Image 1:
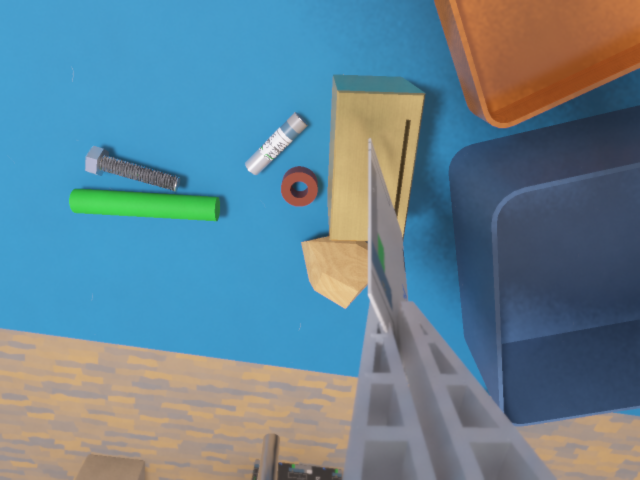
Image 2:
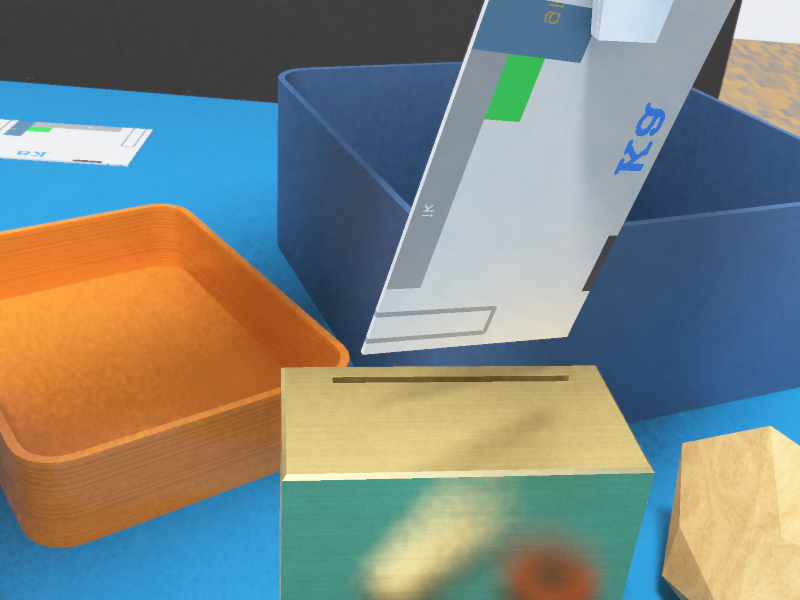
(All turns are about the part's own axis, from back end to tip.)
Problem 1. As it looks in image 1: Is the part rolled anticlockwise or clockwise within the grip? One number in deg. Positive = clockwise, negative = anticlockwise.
-23
